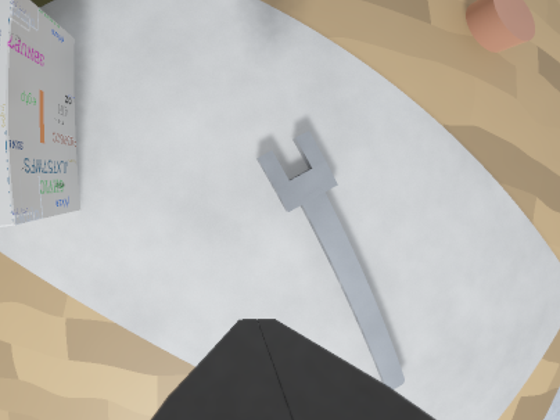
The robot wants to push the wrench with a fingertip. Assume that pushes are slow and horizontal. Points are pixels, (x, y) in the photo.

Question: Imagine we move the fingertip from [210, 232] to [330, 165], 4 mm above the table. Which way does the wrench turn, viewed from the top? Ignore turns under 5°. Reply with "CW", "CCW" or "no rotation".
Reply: CW
